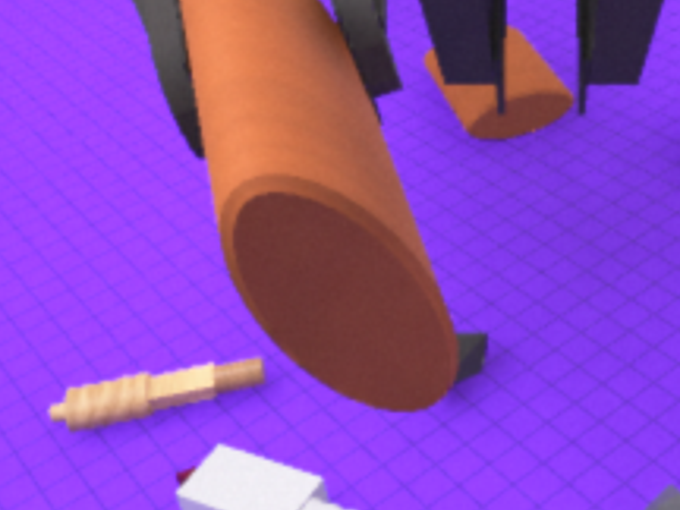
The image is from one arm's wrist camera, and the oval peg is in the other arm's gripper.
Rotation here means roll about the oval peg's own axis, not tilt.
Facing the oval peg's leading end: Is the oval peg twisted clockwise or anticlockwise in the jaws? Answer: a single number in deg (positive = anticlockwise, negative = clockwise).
+12
